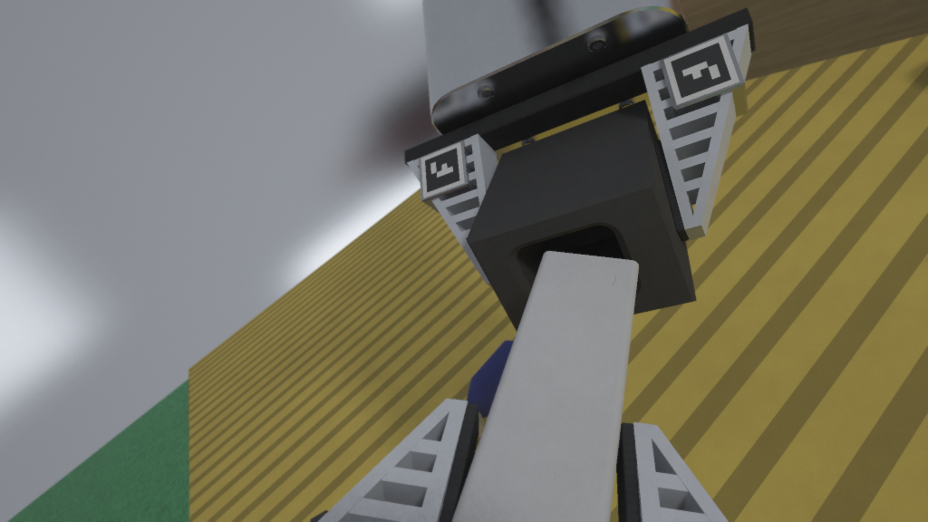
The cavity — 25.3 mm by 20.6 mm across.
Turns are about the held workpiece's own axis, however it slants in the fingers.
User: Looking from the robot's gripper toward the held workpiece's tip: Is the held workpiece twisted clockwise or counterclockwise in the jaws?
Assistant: counterclockwise

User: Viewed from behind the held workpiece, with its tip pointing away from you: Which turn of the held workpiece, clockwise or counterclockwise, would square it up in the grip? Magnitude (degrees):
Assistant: 3 deg clockwise

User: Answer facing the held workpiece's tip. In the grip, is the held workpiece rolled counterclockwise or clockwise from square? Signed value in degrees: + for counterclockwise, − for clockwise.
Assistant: -3
